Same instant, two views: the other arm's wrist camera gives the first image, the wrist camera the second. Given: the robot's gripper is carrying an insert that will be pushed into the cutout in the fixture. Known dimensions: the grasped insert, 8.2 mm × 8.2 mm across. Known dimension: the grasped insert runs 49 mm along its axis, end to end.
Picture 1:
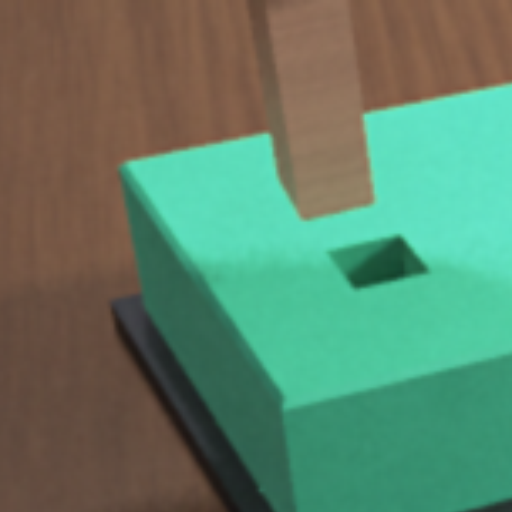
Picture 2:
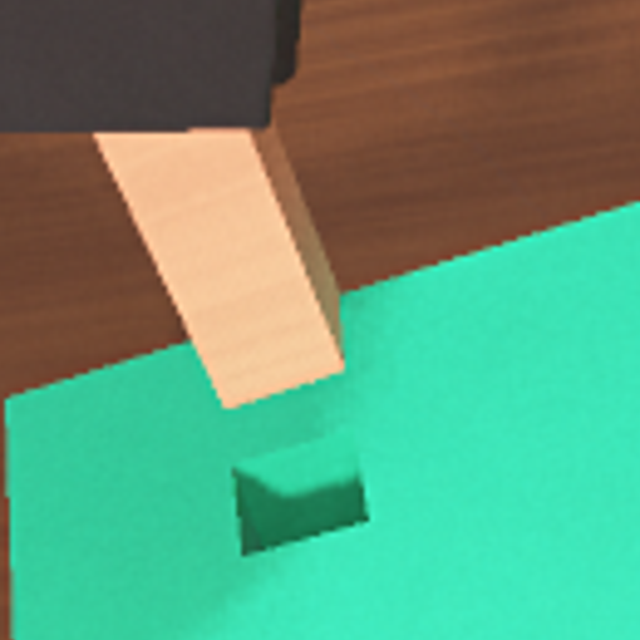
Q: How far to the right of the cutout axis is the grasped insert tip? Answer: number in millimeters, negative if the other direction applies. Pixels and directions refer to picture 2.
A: +2.1

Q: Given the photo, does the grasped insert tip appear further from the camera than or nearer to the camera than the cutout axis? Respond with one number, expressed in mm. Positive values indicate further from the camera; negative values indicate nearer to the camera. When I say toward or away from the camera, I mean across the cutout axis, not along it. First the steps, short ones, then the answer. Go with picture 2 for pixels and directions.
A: Picture 2: tip at (284, 353), cutout at (298, 492)
Picture 1: tip at (327, 194), cutout at (378, 261)
Let g be the gap along the axis, d the offset away from picture 2's camera, and s the offset to the right in picture 2
s ≈ 2.1 mm
In picture 2 it looks 8.8 mm out along the axis: 0.71 g + 0.7 d - 0.01 s = 8.8
In picture 1 it looks 7.2 mm out along the axis: 0.86 g - 0.22 d + 0.46 s = 7.2
Solving: g = 8.3 mm, d = 4.2 mm
Answer: +4.2

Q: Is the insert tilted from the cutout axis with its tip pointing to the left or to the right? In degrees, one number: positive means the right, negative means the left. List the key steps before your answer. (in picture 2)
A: Tip at (284, 353)
10 mm back along its center line: (231, 232)
If it were straight, that would be at (244, 233)
The difference has a component of 12.1 px to the left
At about 16.41 px/mm, that's 12.1 / 16.41 = 0.7 mm
Its top leans asin(0.7 / 10) = 4° that way, so its tip points to the right
Answer: +4

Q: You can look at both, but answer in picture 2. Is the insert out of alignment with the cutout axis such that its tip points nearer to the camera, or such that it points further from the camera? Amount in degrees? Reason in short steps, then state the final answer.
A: Tip at (284, 353)
10 mm back along its center line: (231, 232)
If it were straight, that would be at (244, 233)
The difference has a component of 6.6 px further from the camera
At about 10.27 px/mm, that's 6.6 / 10.27 = 0.6 mm
Its top leans asin(0.6 / 10) = 3° that way, so its tip points nearer to the camera
Answer: Nearer, 3°
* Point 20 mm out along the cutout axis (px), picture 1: (359, 90)
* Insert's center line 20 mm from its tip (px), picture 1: (300, 23)
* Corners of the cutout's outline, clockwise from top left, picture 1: (325, 251), (400, 234), (431, 272), (354, 290)
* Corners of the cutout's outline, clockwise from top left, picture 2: (231, 464), (353, 428), (369, 521), (242, 556)
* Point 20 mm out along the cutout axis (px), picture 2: (219, 264)
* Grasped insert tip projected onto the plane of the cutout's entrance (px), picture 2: (313, 441)
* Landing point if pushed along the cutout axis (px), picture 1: (335, 263)

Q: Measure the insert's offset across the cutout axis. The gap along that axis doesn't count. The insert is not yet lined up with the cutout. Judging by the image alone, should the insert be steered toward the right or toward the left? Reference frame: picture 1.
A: Toward the right

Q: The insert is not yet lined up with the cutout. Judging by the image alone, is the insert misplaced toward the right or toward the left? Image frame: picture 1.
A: Toward the left

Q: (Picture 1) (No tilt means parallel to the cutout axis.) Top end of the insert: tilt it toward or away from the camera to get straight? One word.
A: away

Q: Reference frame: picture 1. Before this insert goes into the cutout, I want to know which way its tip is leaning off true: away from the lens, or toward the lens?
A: Away from the lens
